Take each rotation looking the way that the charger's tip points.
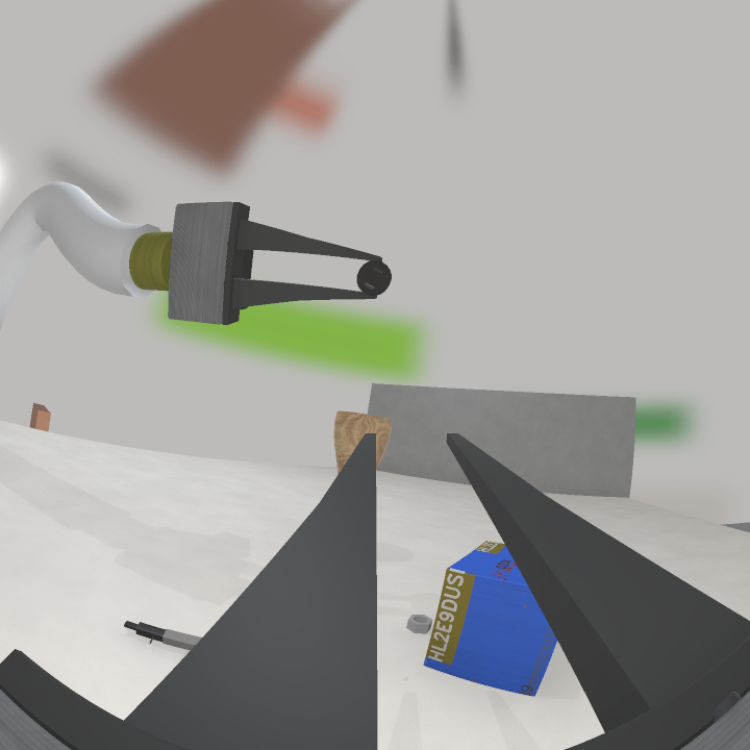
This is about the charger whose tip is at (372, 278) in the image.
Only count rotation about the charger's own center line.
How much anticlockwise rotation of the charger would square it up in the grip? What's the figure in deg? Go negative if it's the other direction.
-21
